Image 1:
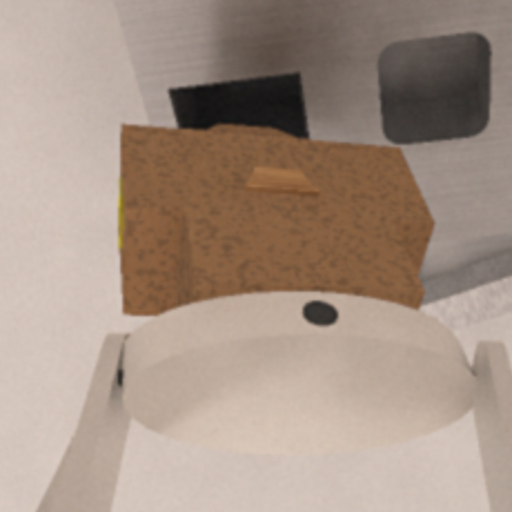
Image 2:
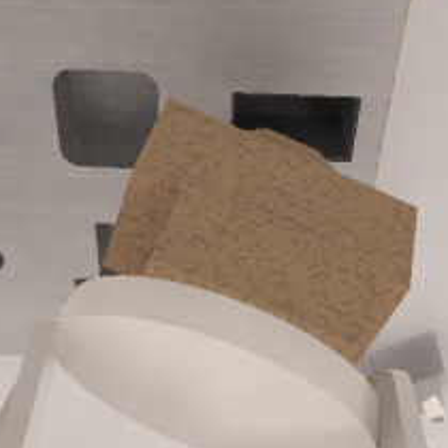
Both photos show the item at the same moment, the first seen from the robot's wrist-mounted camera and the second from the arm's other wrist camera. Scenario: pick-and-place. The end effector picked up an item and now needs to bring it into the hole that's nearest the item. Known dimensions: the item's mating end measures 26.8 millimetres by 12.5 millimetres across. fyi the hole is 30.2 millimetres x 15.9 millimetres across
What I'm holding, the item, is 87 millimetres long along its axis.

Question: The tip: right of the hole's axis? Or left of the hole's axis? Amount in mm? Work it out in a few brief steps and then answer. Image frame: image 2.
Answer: Tip at (287, 150), hole at (293, 128)
Gap along the axis ≈ 11.8 mm
Pushed straight in, it lands at (285, 127)
Its miss has a component of 7.9 px left
Scale that way ≈ 3.95 px/mm
Offset = 7.9 / 3.95 = 2.0 mm
Answer: 2.0 mm left

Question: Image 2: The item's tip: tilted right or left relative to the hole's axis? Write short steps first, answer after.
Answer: Tip at (287, 150)
50 mm back along its center line: (252, 269)
If it were straight, that would be at (299, 275)
The difference has a component of 45.2 px left
At about 5.03 px/mm, that's 45.2 / 5.03 = 9.0 mm
Its back end leans asin(9.0 / 50) = 10° that way, so its tip points right
Answer: right

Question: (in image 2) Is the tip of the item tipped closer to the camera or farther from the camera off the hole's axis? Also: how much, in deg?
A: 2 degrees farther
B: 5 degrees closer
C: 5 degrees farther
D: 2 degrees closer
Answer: A

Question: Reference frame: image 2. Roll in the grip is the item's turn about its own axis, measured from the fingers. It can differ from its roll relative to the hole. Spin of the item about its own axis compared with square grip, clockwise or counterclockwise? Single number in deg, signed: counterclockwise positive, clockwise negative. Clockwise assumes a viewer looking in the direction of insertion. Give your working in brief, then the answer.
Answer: Across its tip, its midline runs from (262, 139) to (312, 161)
Square in the fingers, that would run from (261, 143) to (313, 157)
So it's rolled about 9° clockwise
Answer: -9

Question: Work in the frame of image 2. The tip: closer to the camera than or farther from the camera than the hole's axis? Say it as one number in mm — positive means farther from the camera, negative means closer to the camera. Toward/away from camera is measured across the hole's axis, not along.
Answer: -0.5

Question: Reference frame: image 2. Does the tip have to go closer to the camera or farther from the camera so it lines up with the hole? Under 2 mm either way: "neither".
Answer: neither

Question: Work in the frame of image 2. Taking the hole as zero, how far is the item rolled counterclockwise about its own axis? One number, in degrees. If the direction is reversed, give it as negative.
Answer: -18

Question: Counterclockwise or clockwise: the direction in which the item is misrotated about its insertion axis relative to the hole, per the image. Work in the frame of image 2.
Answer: clockwise
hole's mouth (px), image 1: (240, 115)
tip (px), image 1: (245, 138)
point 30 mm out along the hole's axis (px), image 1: (230, 180)
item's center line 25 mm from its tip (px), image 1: (259, 193)
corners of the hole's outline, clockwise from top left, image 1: (172, 92), (296, 76), (305, 137), (188, 151)
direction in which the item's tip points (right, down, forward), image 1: [-0.17, -0.68, 0.71]
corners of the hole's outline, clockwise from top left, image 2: (236, 95), (357, 100), (347, 158), (233, 154)
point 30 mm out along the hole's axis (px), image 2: (300, 191)
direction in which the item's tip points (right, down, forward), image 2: [0.20, -0.69, 0.70]
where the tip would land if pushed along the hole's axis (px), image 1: (248, 114)
